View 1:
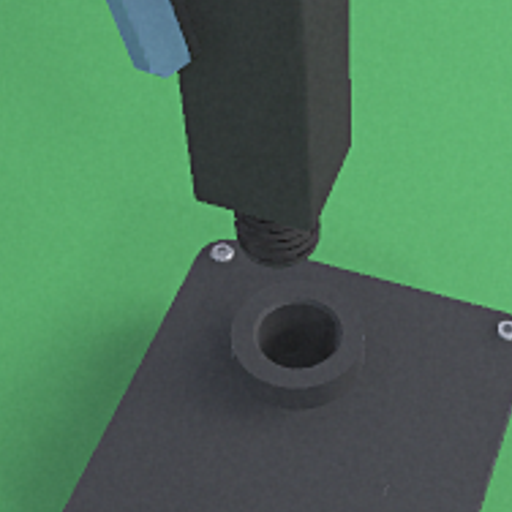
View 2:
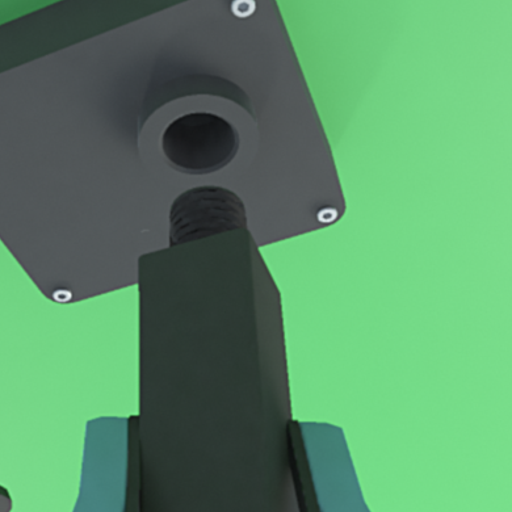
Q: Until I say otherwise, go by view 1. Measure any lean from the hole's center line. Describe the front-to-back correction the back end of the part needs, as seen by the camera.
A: Leaning away from the camera
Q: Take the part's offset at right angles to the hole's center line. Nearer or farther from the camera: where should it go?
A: nearer
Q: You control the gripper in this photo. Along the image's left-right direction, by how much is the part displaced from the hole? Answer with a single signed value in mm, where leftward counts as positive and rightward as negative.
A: +2 mm
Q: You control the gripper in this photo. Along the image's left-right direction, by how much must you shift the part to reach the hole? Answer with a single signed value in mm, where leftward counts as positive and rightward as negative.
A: -2 mm
